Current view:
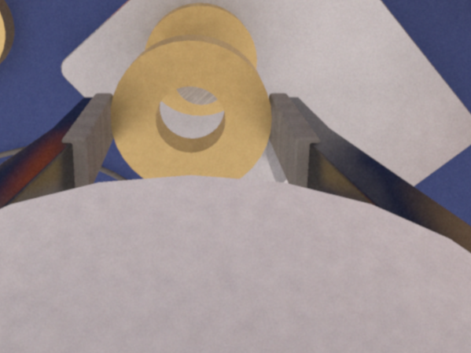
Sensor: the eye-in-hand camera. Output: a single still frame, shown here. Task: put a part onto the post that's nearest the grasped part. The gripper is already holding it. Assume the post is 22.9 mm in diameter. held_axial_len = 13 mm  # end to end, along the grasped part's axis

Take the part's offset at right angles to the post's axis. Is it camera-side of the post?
No.
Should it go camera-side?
Yes.
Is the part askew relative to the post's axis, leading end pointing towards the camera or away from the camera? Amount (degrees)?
2° away
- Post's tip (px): (201, 78)
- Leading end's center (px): (191, 107)
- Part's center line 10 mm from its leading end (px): (190, 117)
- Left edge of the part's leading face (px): (118, 110)
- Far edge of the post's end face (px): (202, 104)
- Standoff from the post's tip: 25.3 mm
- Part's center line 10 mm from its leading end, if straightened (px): (192, 118)
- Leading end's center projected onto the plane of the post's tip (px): (191, 86)
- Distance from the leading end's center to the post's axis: 5.3 mm
